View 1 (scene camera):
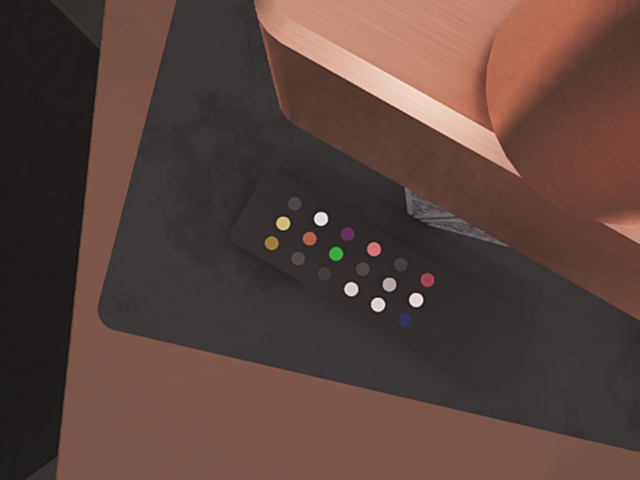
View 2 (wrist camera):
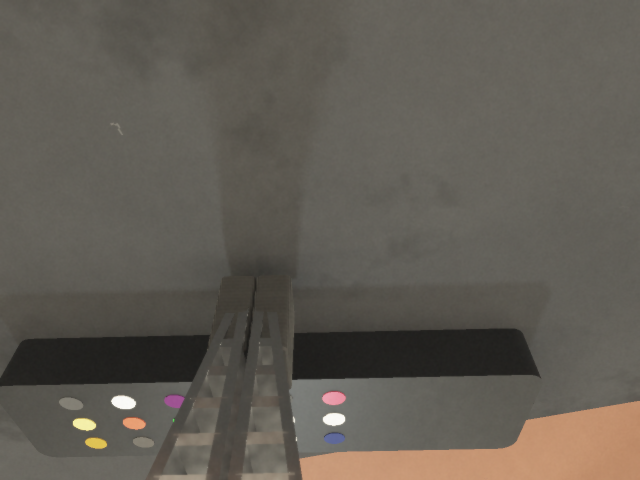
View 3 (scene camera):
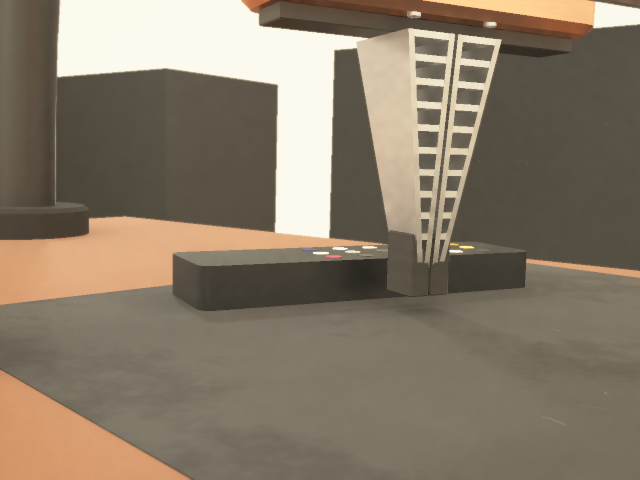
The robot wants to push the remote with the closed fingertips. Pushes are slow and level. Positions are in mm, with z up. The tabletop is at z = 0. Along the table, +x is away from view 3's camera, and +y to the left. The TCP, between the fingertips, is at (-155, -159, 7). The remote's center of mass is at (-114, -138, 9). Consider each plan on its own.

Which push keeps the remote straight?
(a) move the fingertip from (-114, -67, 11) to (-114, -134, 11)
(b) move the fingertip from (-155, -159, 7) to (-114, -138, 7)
(b)

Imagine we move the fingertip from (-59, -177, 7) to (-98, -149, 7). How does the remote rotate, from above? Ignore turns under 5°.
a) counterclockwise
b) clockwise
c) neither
b

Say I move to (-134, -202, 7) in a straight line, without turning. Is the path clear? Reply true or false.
true

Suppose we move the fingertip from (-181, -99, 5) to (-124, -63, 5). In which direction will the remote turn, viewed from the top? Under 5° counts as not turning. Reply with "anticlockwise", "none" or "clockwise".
clockwise

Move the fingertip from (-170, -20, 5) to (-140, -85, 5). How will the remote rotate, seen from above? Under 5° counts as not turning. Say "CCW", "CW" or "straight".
straight

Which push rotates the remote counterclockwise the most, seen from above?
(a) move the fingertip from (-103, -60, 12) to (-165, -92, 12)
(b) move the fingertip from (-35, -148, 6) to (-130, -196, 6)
(a)

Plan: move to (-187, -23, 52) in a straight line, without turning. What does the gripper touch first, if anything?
Nothing

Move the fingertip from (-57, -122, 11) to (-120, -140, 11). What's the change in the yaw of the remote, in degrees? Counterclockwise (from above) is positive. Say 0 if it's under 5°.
0

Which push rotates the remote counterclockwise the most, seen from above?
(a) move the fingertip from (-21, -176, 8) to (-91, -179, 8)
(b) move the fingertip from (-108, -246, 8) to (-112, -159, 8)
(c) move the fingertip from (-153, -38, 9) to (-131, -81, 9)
(b)

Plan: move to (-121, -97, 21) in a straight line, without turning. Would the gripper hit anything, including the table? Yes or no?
Yes

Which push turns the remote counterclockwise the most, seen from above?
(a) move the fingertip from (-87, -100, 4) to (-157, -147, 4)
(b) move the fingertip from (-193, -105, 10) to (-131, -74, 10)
(a)
